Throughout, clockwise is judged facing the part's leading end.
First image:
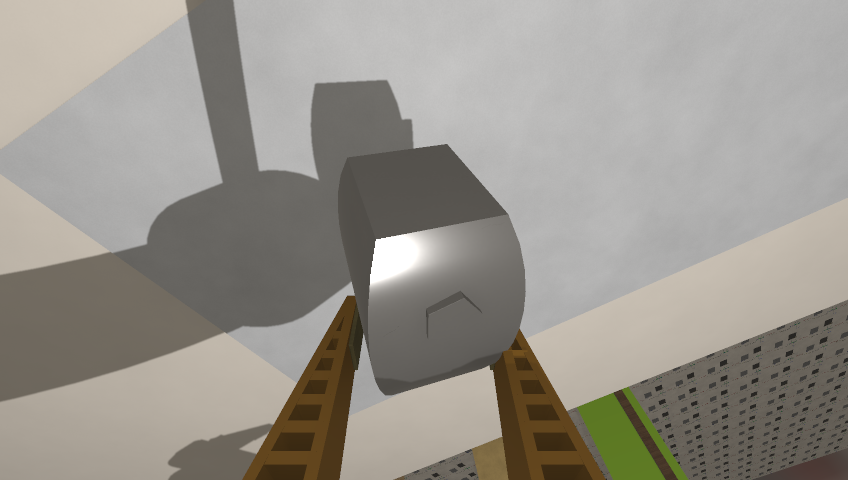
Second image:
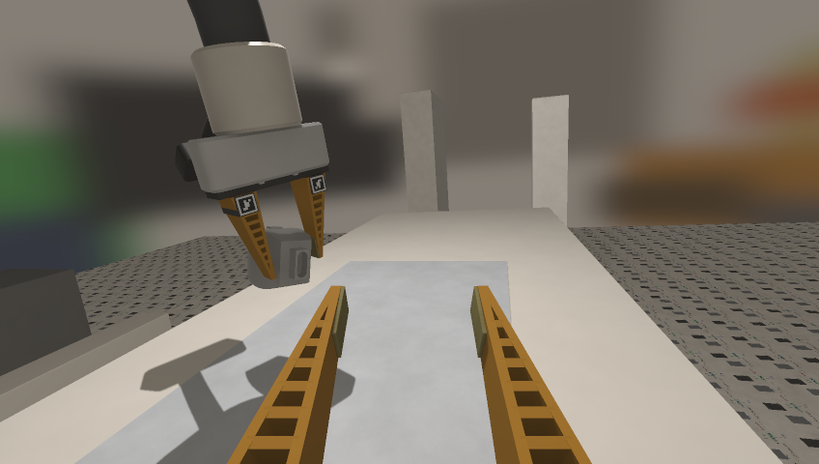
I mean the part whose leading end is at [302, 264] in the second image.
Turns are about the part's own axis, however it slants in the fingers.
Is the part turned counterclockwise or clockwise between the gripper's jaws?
Clockwise
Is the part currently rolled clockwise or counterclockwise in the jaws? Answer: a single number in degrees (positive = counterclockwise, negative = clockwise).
-18
